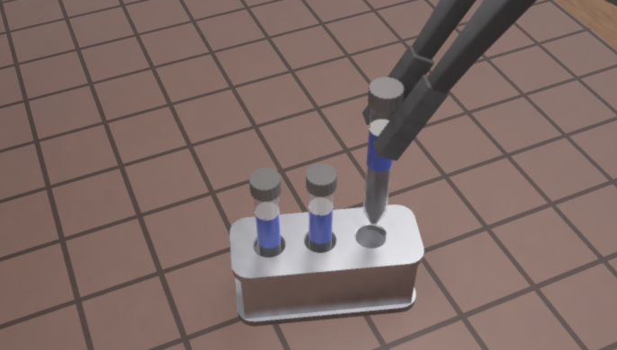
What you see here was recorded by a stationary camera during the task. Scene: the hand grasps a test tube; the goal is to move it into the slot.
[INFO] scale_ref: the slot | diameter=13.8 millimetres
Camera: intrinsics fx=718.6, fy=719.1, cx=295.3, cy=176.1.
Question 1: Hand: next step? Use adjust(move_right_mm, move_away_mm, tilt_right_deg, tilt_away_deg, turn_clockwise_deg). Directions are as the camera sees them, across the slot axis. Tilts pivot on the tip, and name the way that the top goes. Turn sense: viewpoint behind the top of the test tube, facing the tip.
adjust(-0.7, -0.3, 0, 0, 0)

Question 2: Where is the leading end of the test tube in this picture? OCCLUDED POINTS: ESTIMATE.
(373, 223)

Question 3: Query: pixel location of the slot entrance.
(370, 235)

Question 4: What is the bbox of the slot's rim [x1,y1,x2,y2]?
[355, 224, 385, 247]

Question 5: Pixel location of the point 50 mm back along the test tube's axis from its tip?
(381, 141)

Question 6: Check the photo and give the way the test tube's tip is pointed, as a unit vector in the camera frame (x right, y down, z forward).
[0.02, 0.70, 0.71]

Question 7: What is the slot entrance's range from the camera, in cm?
33.2 cm

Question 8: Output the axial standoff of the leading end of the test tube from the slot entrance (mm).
8 mm

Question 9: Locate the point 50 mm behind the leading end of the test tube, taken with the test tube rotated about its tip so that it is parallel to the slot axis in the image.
(381, 142)

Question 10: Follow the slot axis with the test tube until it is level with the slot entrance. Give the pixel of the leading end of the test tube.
(372, 235)
